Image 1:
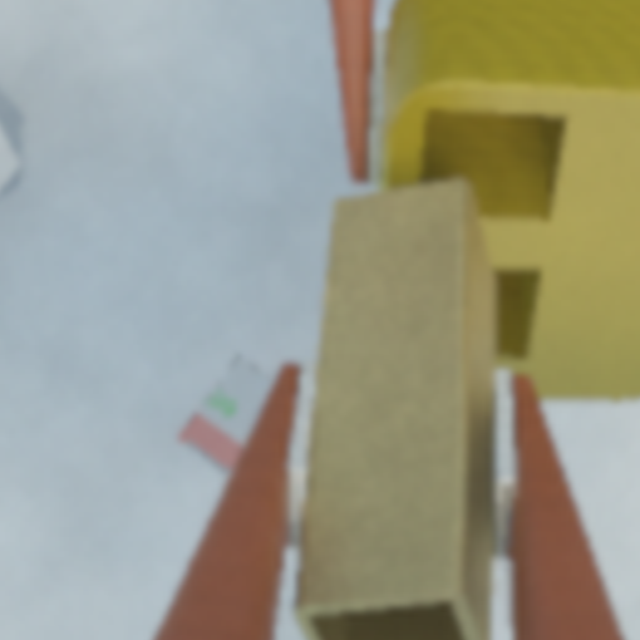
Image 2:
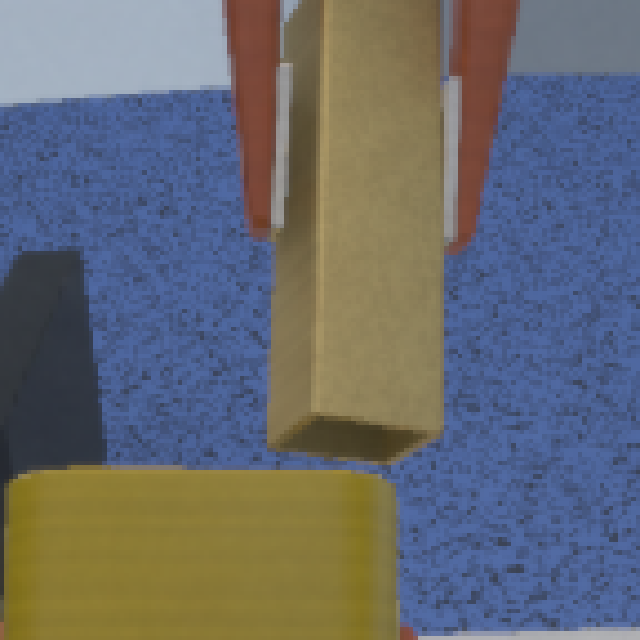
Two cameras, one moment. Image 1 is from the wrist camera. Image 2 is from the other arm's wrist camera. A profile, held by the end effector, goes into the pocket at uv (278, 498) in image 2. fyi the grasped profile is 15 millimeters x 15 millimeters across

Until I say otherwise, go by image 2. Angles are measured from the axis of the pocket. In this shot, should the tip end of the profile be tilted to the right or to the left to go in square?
It should be tilted to the right.
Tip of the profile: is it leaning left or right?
Left.
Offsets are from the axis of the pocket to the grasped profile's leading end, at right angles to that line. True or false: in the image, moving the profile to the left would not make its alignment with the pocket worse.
True
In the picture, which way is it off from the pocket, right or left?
right
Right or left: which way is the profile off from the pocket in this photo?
It's off to the right.
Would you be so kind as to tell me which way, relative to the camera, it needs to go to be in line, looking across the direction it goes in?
Toward the camera
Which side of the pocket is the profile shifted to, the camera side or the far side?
The far side, 5 mm.
